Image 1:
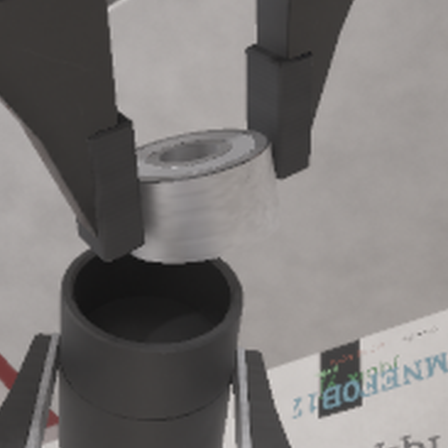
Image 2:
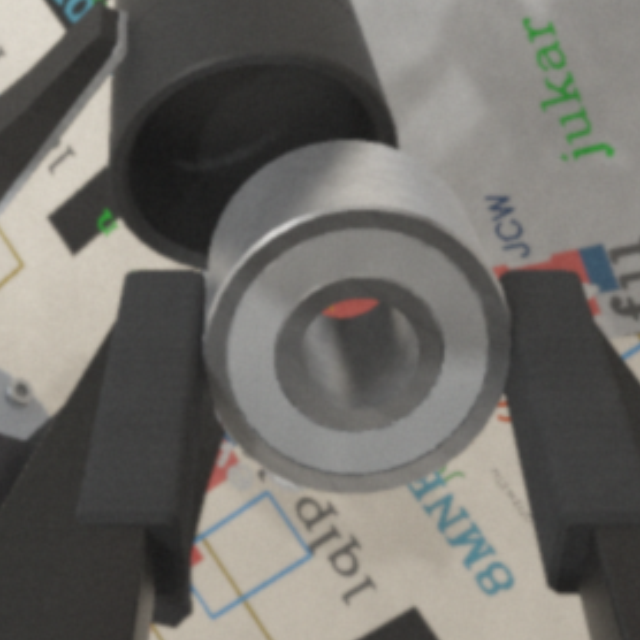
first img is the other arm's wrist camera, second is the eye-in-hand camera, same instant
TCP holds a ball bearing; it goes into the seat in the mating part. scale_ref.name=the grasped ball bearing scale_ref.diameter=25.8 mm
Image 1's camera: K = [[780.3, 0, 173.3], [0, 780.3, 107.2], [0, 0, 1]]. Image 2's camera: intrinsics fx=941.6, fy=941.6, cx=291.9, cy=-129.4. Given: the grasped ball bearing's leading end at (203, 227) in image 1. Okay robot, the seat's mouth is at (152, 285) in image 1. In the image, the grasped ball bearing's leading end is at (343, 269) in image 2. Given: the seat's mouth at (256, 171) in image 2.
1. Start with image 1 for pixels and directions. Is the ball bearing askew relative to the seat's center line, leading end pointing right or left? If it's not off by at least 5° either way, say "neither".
right

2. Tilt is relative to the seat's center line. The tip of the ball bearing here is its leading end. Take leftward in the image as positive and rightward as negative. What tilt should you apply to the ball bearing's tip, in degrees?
16°

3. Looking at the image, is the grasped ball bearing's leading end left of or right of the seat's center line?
right

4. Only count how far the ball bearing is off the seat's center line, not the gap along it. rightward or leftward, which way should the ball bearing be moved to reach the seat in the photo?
leftward

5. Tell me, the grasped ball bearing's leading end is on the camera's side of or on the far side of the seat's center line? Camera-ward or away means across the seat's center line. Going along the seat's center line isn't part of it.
far side

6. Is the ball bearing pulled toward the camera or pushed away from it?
pushed

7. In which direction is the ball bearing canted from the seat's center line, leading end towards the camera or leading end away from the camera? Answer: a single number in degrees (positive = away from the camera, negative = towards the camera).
-12

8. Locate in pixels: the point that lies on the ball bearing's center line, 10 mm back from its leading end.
(192, 169)

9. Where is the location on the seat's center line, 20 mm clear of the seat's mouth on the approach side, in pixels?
(161, 183)

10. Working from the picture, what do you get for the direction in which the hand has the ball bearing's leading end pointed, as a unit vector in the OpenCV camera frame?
[0.19, 0.96, 0.21]

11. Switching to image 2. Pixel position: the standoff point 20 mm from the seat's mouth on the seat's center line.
(282, 340)

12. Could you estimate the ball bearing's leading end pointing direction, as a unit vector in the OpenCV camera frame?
[-0.05, -0.12, 0.99]

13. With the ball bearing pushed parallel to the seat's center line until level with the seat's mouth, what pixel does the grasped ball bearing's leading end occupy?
(323, 184)

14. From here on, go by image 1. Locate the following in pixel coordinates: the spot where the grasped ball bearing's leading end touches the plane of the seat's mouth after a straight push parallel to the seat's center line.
(197, 282)
